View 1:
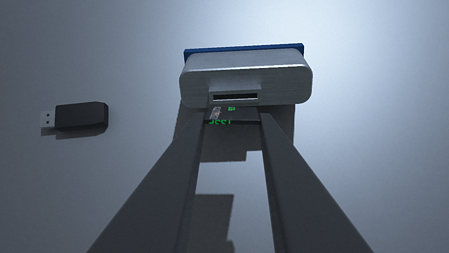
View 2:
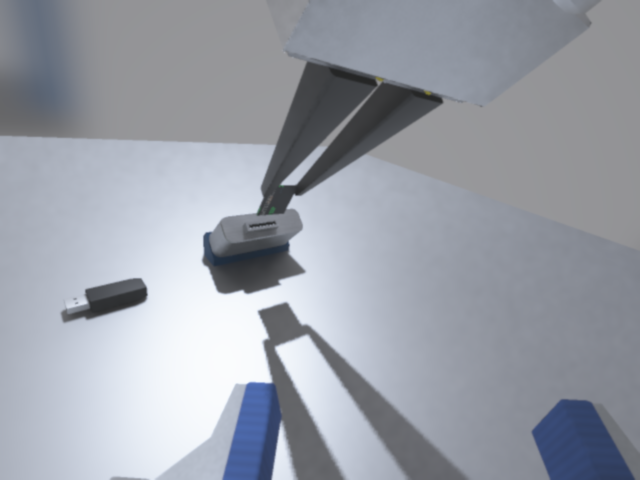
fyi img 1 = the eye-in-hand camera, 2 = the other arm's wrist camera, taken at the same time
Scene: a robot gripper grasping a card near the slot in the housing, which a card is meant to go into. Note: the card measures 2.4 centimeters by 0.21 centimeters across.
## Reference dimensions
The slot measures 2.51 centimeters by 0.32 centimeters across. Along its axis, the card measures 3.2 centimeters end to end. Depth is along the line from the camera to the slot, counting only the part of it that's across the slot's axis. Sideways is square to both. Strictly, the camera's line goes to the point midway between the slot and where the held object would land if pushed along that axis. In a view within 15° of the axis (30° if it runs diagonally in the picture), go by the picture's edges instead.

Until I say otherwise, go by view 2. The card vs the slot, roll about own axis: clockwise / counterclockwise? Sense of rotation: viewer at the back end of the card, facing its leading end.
Clockwise
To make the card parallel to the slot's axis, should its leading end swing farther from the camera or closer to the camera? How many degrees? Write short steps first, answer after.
Leading end at (270, 214)
30 mm back along its center line: (283, 187)
If it were straight, that would be at (287, 196)
The difference has a component of 4.3 px farther from the camera
At about 1.03 px/mm, that's 4.3 / 1.03 = 4.2 mm
Its back end leans asin(4.2 / 30) = 8° that way, so its leading end points closer to the camera
Final answer: Farther, 8°
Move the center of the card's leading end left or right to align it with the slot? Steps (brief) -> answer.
Leading end at (270, 214), slot at (262, 224)
Gap along the axis ≈ 18.5 mm
Pushed straight in, it lands at (261, 223)
Its miss has a component of 1.8 px left
Scale that way ≈ 1.2 px/mm
Offset = 1.8 / 1.2 = 1.5 mm
Final answer: Right
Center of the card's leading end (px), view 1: (232, 109)
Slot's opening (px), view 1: (235, 96)
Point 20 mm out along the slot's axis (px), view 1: (235, 111)
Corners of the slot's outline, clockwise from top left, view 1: (213, 95), (257, 93), (257, 98), (213, 100)
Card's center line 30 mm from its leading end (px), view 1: (231, 121)
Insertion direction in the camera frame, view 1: [0.02, -0.47, 0.88]
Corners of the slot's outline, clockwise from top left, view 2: (248, 224), (275, 220), (276, 224), (250, 228)
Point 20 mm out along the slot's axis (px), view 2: (272, 214)
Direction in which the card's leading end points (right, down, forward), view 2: [-0.42, 0.60, 0.68]
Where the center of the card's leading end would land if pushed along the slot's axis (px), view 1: (233, 95)
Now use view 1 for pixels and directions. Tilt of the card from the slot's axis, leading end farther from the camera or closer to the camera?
Farther
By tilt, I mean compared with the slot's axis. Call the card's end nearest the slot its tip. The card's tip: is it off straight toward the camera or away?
Away, by 15°.
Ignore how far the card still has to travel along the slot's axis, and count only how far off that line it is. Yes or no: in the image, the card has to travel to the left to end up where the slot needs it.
No
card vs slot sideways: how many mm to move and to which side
1.2 mm, right
